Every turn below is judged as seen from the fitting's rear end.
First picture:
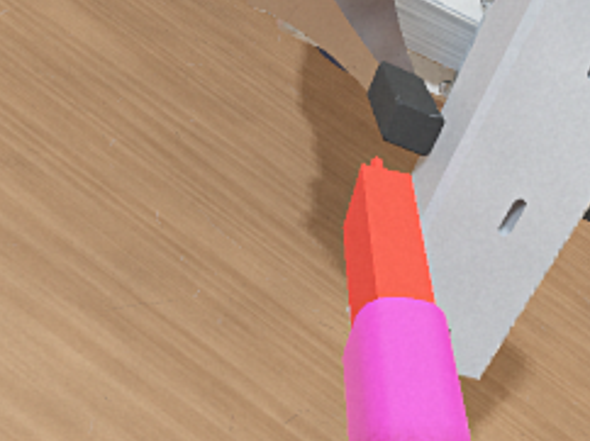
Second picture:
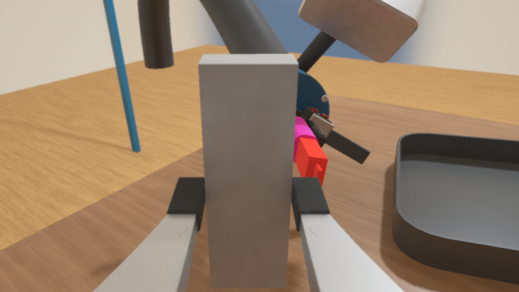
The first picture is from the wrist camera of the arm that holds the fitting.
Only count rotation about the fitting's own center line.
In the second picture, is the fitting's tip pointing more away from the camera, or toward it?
Toward
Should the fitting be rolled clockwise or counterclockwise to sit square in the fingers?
Counterclockwise
